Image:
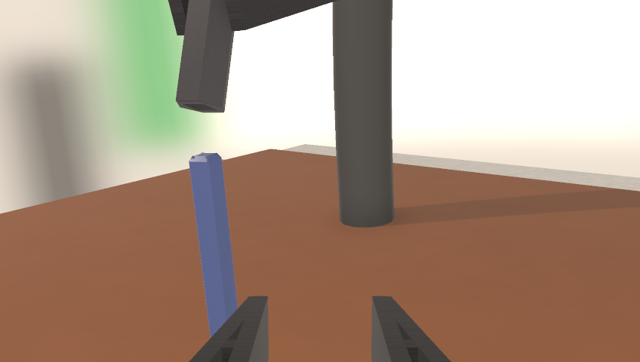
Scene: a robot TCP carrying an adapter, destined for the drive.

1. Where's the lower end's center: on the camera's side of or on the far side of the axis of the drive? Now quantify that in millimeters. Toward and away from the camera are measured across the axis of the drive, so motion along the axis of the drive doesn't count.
3.0 mm to the far side
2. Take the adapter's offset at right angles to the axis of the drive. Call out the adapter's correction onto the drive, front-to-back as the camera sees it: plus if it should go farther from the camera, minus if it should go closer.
-3.0 mm
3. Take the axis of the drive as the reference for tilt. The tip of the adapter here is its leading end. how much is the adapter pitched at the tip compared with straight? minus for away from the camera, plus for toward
+17°
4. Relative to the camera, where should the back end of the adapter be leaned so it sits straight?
Toward the camera
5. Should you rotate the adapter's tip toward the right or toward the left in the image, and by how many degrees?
Toward the right, 13°
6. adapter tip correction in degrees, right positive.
13
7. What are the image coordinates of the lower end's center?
x=200, y=107
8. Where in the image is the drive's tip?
x=204, y=154
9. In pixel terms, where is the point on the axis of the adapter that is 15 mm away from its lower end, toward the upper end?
x=207, y=52
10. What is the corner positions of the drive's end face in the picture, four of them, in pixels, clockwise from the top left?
x=190, y=156, x=202, y=152, x=218, y=152, x=207, y=156
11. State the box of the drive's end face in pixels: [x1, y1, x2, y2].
[190, 152, 218, 156]
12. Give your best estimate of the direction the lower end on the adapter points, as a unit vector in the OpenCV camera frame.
[-0.10, 0.99, -0.10]
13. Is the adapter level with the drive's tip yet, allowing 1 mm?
No
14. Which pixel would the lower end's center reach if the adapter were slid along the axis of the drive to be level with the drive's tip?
x=205, y=152
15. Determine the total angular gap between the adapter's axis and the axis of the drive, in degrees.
22
